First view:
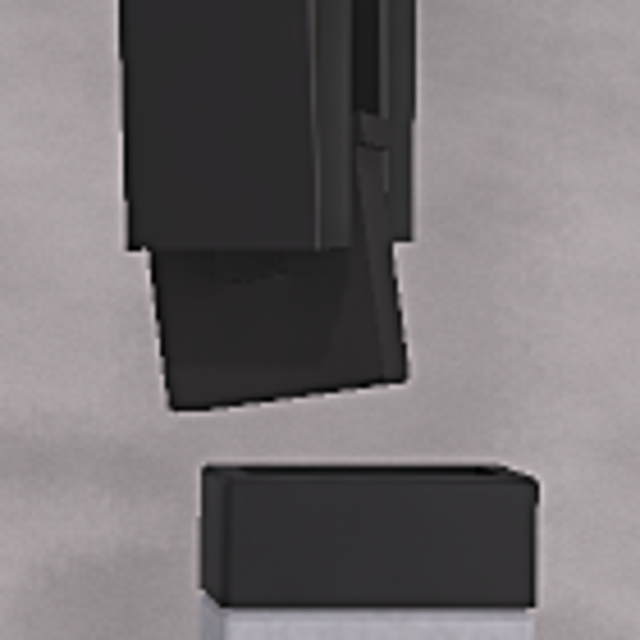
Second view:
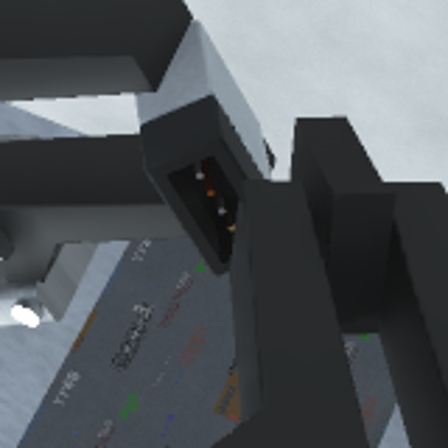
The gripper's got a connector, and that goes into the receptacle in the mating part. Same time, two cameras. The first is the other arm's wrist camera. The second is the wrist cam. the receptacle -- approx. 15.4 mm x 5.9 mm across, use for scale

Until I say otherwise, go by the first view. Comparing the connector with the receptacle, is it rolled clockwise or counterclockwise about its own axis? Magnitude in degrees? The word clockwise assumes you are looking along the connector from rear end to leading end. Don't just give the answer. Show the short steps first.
Across its leading end, its midline runs from (183, 412) to (398, 382)
Matched to the receptacle, that would run from (176, 411) to (400, 384)
So it's rolled about 30° clockwise
Final answer: clockwise, 30 deg

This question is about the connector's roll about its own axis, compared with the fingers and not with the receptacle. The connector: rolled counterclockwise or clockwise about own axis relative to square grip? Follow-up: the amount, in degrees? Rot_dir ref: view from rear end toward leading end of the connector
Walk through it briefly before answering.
Across its leading end, its midline runs from (183, 412) to (398, 382)
Square in the fingers, that would run from (183, 412) to (398, 382)
So it's rolled about 0°
Final answer: 0 deg

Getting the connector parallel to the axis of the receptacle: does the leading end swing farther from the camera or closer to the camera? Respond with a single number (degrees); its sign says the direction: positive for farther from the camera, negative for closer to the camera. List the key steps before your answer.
If it were straight, the connector would be seen about 86° from end-on
It's seen about 92° from end-on
Its rear end leans 92 - 86 = 6° farther from the camera, so its leading end points closer to the camera
Final answer: 6

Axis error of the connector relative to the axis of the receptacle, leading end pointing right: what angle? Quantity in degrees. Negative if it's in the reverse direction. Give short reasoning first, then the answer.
Leading end at (288, 397)
10 mm back along its center line: (269, 249)
If it were straight, that would be at (290, 247)
The difference has a component of 22.2 px left
At about 15.31 px/mm, that's 22.2 / 15.31 = 1.5 mm
Its rear end leans asin(1.5 / 10) = 9° that way, so its leading end points right
Final answer: 9

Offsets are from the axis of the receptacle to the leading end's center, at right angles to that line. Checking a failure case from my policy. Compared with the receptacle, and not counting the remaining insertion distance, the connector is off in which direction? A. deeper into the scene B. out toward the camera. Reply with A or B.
A

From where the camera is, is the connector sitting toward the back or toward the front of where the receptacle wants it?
back
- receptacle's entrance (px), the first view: (365, 469)
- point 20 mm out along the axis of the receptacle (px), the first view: (370, 145)
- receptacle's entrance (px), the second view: (218, 211)
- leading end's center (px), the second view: (313, 177)
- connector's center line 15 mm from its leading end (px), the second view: (350, 251)
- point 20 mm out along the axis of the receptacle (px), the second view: (241, 338)
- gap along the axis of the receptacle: 3.6 mm
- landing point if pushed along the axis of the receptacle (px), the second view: (308, 156)
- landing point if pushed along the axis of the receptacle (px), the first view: (288, 452)

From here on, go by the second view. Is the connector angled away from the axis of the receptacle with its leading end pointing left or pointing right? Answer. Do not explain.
left
